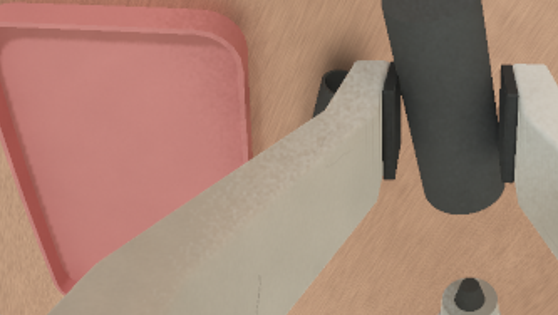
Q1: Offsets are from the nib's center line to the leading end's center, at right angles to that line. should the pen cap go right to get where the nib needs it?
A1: yes
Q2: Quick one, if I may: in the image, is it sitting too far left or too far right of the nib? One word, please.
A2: left
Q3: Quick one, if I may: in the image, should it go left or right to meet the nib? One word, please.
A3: right
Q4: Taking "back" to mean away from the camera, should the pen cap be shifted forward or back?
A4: forward
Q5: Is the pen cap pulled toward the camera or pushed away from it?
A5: pushed
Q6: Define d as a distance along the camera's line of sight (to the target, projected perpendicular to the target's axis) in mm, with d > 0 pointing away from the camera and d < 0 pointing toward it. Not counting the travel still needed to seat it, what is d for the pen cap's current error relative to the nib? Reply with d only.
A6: 11
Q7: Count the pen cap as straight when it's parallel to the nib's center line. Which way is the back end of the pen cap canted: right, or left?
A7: It's canted left.
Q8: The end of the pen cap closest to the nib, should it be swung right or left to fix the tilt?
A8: It should be swung left.
